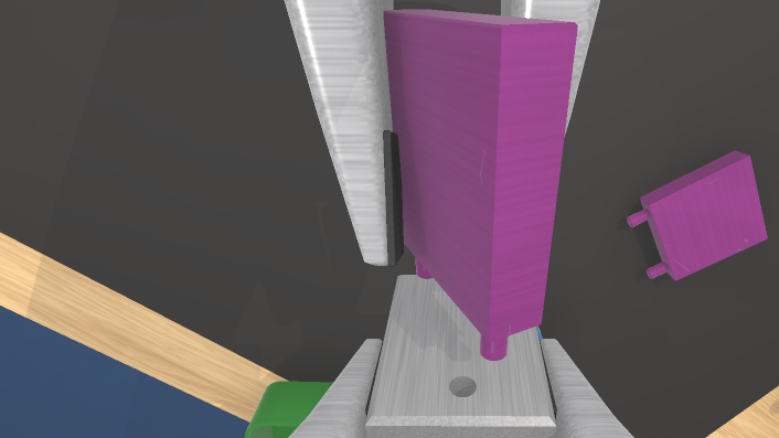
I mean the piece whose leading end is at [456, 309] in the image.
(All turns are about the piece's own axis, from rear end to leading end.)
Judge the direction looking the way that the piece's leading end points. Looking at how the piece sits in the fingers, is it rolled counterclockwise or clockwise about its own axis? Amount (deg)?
28° counterclockwise
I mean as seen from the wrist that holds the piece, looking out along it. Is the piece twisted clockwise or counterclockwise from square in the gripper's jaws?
Counterclockwise
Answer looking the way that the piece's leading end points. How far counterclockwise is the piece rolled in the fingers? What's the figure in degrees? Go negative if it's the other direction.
+28
